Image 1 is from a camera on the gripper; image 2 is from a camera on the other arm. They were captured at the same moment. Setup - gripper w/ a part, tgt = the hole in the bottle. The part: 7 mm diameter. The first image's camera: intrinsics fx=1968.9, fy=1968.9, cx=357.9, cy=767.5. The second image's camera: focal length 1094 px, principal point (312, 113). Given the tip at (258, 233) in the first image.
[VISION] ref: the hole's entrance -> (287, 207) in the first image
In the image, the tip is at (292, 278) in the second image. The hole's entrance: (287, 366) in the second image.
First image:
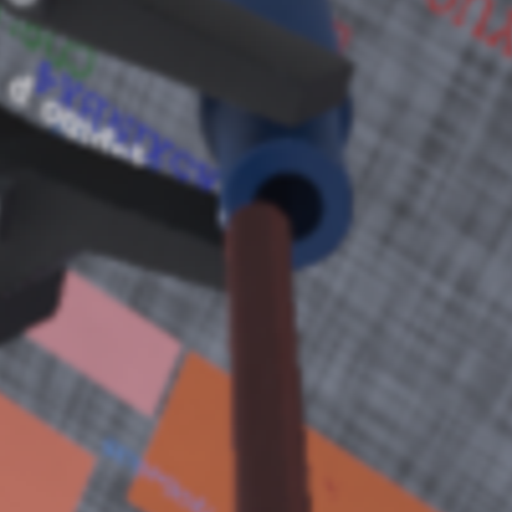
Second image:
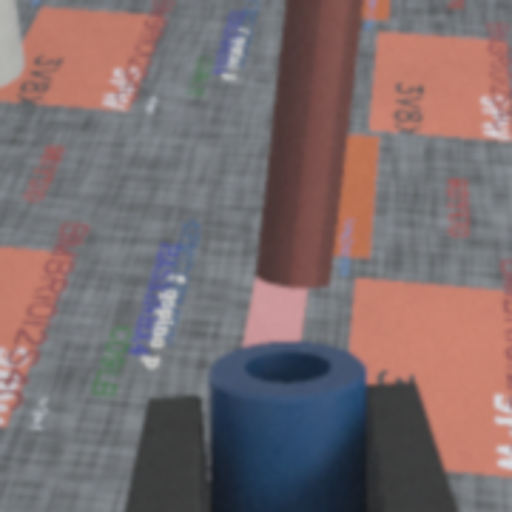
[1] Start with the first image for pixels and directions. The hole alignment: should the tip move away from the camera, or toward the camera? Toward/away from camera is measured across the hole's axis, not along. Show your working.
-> The first image: tip at (258, 233), hole at (287, 207)
The second image: tip at (292, 278), hole at (287, 366)
Let g be the gap along the axis, d the offset away from the first image's camera, and s the offset to the right in the first image
s ≈ -3.6 mm
In the first image it looks 2.2 mm out along the axis: 0.33 g + 0.95 d + 0.02 s = 2.2
In the second image it looks 7.9 mm out along the axis: 0.93 g + 0.14 d + 0.33 s = 7.9
Solving: g = 9.9 mm, d = -1.1 mm
Answer: Away

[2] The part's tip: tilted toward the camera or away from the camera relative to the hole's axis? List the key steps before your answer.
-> If it were straight, the part would be seen about 20° from end-on
It's seen about 27° from end-on
Its rear end leans 27 - 20 = 7° away from the camera, so its tip points toward the camera
Answer: Toward

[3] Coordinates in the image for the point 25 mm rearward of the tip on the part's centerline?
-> (264, 348)

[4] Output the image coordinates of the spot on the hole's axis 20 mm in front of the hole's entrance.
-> (295, 271)

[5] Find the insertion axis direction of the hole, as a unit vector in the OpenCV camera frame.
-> [-0.07, -0.57, 0.82]

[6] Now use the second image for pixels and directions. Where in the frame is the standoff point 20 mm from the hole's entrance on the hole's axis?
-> (286, 162)

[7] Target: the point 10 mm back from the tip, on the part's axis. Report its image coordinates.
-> (305, 171)

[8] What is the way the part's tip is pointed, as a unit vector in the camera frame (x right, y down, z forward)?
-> [-0.11, 0.99, 0.10]

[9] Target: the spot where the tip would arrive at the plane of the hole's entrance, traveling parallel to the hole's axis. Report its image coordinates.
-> (293, 381)

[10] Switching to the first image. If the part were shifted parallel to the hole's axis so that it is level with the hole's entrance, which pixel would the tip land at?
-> (255, 202)
